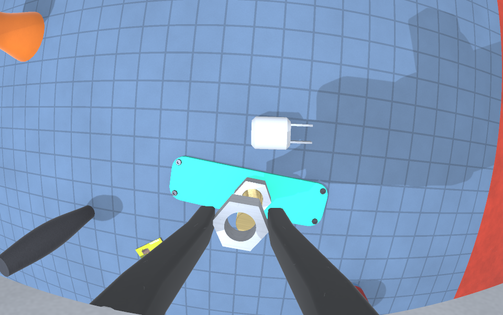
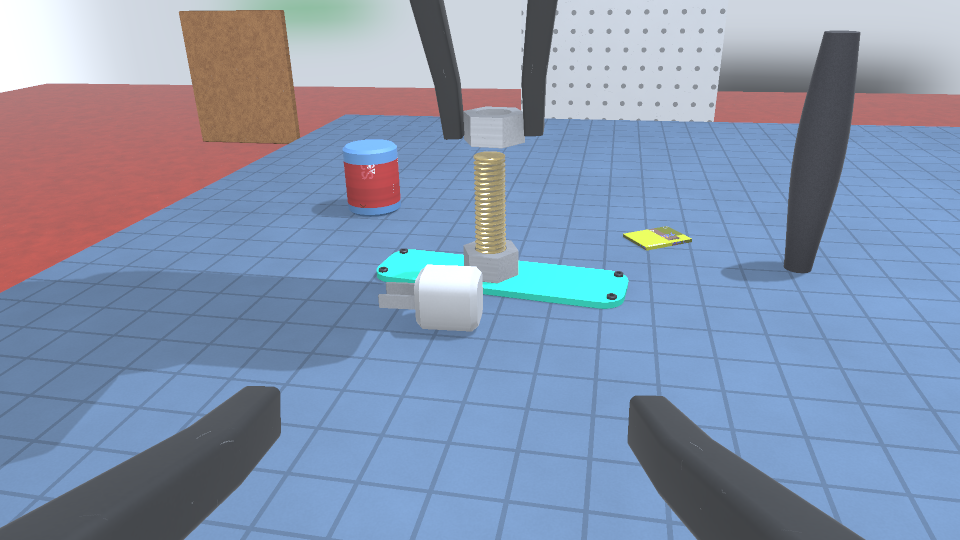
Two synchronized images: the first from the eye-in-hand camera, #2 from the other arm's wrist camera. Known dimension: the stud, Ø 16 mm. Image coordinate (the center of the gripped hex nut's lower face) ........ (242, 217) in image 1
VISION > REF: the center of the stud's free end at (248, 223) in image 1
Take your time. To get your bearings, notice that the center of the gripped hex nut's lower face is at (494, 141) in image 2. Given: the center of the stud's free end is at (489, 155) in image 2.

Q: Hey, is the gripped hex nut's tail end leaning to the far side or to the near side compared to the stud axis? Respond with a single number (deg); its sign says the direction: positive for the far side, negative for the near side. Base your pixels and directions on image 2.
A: 0

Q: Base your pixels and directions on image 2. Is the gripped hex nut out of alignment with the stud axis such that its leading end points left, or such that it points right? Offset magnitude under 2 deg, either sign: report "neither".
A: neither

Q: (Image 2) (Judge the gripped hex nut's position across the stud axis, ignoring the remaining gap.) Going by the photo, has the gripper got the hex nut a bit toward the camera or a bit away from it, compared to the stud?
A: A bit toward the camera, 7.5 mm.

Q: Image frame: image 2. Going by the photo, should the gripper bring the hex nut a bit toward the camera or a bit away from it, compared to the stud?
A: A bit away from the camera, 7.5 mm.
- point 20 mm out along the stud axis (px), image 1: (246, 238)
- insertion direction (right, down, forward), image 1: [0.05, -0.16, 0.99]
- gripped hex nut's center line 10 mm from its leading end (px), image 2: (493, 119)
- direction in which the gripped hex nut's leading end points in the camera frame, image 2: [0.02, 0.91, 0.41]
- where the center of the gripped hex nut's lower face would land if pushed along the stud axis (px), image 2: (494, 158)
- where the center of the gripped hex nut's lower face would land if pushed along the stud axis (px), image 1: (243, 212)
